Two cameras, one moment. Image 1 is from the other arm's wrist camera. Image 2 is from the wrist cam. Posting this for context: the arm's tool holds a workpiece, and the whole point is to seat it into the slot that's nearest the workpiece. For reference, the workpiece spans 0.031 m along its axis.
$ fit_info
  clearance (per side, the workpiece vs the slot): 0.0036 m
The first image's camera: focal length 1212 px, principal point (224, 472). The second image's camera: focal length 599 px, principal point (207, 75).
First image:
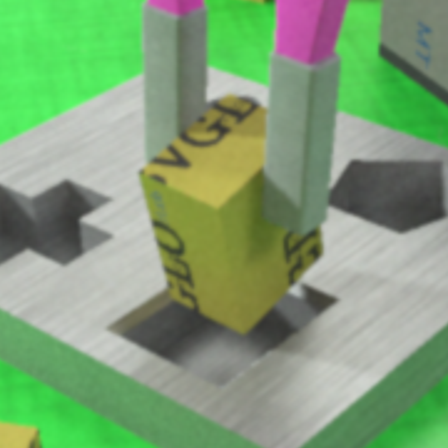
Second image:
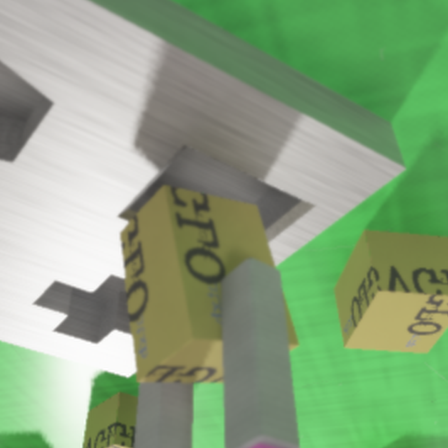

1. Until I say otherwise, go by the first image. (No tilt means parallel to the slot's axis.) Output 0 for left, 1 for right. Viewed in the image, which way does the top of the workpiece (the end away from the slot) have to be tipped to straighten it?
1
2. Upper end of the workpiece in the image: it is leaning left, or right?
left
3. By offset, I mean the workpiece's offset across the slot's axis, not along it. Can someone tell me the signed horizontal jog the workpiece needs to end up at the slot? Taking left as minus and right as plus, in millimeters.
-5 mm
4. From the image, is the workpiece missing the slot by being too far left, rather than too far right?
No
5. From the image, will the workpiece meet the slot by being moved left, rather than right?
Yes
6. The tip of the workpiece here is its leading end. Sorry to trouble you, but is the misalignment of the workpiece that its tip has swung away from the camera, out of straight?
Yes
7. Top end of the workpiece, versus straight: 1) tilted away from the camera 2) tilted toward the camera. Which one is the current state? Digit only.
2
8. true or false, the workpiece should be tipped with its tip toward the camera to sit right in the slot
true
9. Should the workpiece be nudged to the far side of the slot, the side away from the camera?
No
